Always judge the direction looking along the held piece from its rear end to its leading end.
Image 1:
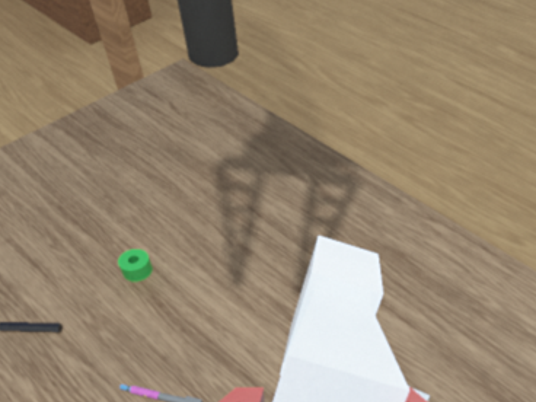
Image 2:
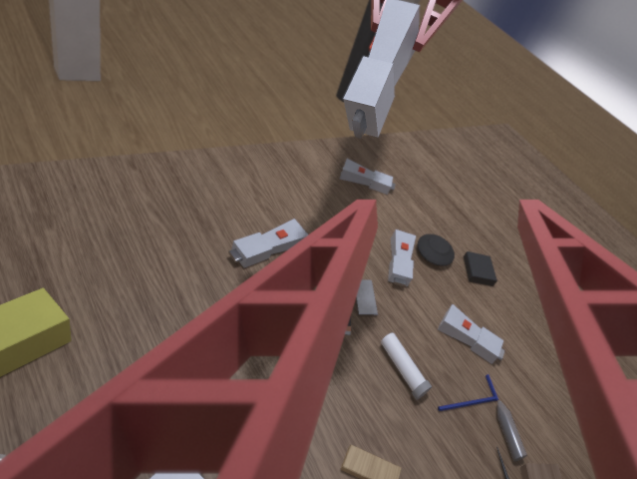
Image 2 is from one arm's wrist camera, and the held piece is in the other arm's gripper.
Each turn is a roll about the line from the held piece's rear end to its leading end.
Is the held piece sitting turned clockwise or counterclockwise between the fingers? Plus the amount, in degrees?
17 deg clockwise
